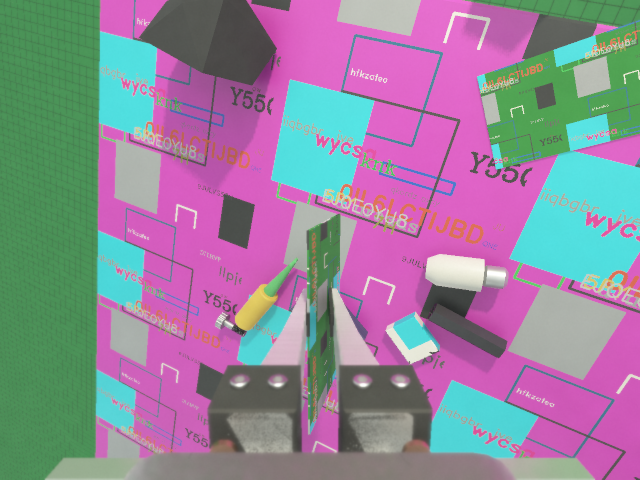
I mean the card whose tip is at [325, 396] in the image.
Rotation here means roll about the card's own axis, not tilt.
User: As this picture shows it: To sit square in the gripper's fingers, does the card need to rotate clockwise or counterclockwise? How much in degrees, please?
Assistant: 16° counterclockwise

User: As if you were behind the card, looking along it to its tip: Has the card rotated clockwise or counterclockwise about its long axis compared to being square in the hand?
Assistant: clockwise

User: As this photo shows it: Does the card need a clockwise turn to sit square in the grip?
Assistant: no

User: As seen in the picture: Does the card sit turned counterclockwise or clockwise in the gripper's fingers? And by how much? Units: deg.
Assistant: 16° clockwise
